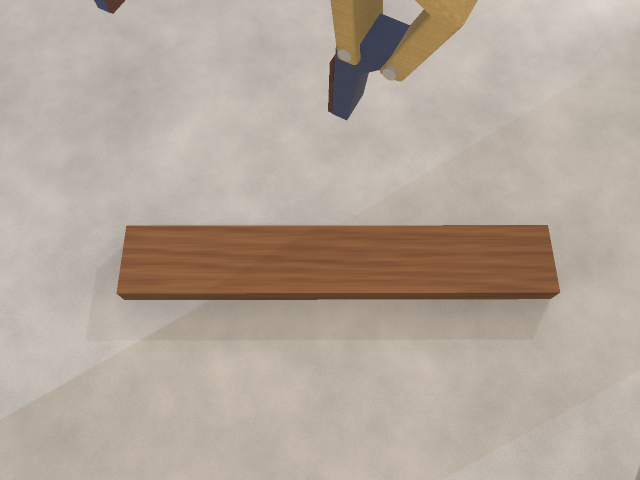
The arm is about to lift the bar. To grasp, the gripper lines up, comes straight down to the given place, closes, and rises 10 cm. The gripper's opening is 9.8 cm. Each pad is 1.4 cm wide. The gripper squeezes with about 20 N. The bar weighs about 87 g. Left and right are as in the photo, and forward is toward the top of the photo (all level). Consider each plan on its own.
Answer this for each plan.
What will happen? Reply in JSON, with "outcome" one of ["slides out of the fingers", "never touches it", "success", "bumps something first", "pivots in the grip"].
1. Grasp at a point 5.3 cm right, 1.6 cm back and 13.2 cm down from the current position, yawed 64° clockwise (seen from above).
{"outcome": "success"}
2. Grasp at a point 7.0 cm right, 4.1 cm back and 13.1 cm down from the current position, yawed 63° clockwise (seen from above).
{"outcome": "success"}
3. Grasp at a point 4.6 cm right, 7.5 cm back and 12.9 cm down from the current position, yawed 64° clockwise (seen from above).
{"outcome": "bumps something first"}
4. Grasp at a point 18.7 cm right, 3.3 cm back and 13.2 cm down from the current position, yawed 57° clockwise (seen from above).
{"outcome": "never touches it"}
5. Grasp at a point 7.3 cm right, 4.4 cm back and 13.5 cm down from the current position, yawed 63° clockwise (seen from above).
{"outcome": "success"}
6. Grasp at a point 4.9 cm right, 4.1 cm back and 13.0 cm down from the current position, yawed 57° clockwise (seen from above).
{"outcome": "success"}
